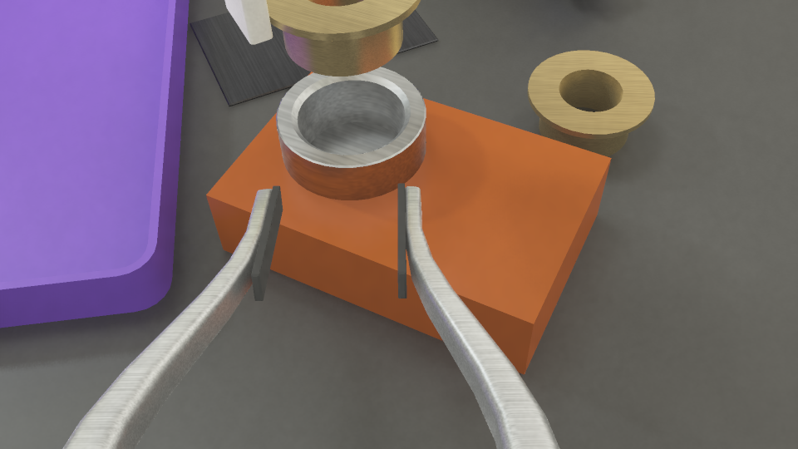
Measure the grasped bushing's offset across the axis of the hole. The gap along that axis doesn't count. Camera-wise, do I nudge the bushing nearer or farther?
farther
